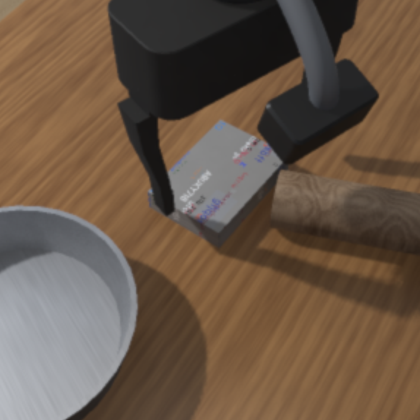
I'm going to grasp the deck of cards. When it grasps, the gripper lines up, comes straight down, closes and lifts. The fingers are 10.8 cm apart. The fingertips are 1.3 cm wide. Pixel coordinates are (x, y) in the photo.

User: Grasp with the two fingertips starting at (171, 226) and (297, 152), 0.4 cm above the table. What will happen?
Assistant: It's held firmly, and lifts cleanly.
